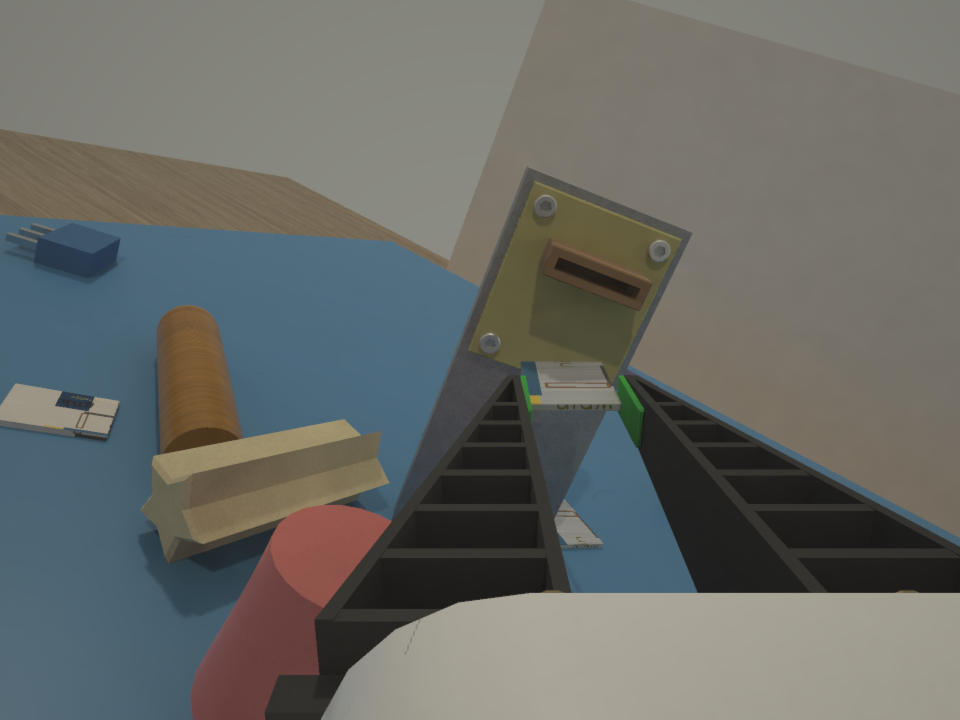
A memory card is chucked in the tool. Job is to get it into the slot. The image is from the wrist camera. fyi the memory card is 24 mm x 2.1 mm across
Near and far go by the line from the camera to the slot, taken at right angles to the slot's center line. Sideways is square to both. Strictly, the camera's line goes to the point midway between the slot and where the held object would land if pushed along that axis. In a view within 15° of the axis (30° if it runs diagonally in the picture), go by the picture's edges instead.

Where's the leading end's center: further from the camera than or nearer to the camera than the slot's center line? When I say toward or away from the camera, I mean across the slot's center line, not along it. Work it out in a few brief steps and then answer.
Leading end at (560, 364), slot at (597, 278)
Gap along the axis ≈ 0.1 mm
Pushed straight in, it lands at (560, 364)
Its miss has a component of 61.9 px further from the camera
Scale that way ≈ 3.25 px/mm
Offset = 61.9 / 3.25 = 19.0 mm
Answer: further
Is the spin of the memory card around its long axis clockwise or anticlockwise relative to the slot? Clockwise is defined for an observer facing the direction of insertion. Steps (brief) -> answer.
Across its leading end, its midline runs from (520, 364) to (600, 364)
Matched to the slot, that would run from (523, 351) to (597, 378)
So it's rolled about 21° anticlockwise
Answer: anticlockwise
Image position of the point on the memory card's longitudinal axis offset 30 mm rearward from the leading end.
(573, 404)
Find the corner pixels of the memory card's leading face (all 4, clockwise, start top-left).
(520, 361), (601, 361), (600, 368), (520, 367)
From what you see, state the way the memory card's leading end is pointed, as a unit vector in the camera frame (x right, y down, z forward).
[0.01, -0.33, 0.94]
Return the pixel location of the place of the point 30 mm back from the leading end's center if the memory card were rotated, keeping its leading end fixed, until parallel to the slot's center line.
(573, 404)
